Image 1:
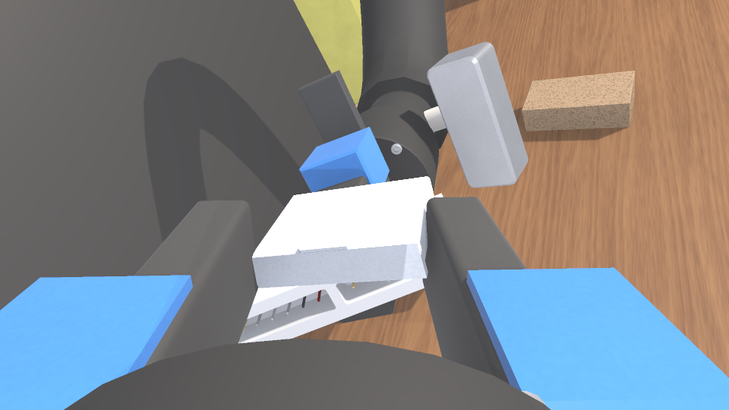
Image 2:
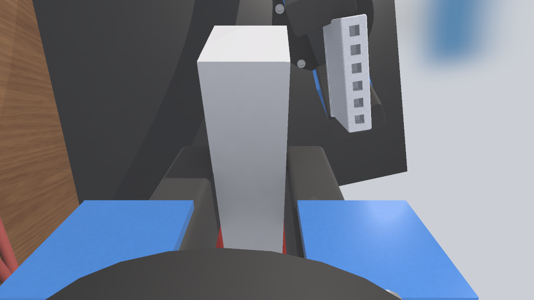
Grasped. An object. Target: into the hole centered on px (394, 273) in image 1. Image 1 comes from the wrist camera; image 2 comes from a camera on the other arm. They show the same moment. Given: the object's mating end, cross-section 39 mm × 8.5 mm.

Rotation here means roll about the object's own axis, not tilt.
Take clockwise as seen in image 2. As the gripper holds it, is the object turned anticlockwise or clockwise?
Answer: clockwise
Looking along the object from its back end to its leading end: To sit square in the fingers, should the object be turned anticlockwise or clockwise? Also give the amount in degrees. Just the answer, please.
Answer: 16° clockwise
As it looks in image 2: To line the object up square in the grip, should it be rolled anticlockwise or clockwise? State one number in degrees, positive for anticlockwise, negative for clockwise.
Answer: 16
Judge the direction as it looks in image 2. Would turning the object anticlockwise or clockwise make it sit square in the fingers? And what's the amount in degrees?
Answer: 16° anticlockwise
